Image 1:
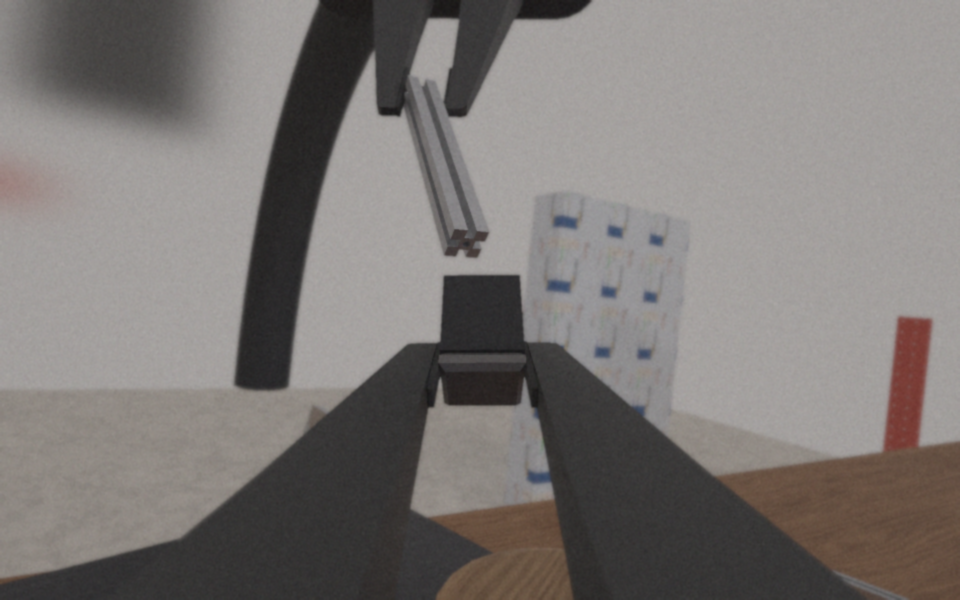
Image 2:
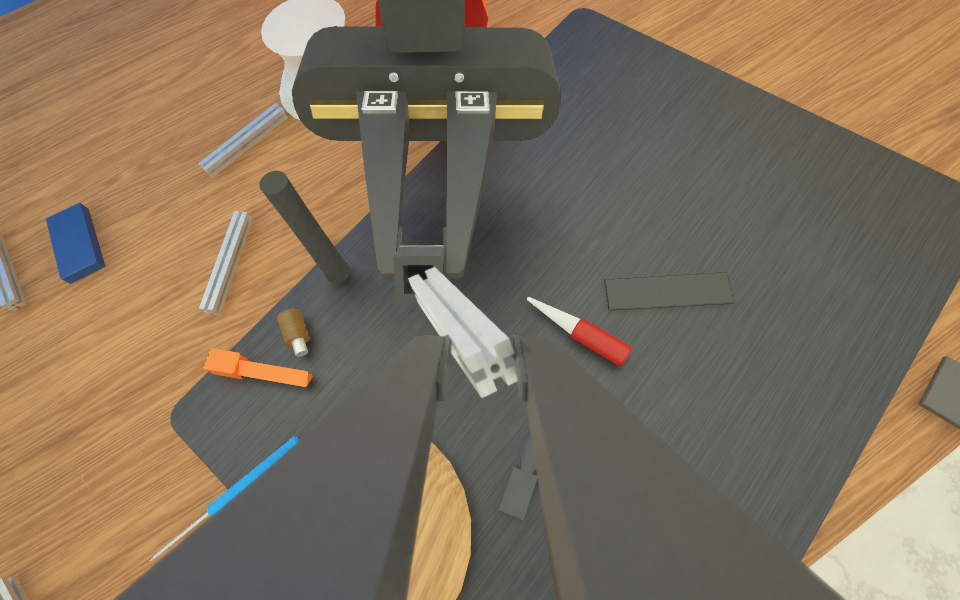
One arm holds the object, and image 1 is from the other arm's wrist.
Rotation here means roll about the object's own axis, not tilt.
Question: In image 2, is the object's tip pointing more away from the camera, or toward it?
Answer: Away
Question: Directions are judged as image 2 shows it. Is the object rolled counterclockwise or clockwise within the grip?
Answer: Counterclockwise
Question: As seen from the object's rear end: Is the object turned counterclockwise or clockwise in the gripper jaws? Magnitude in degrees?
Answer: Counterclockwise, 20.3°
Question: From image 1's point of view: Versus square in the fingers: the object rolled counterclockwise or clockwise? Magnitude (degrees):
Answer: Clockwise, 20.3°
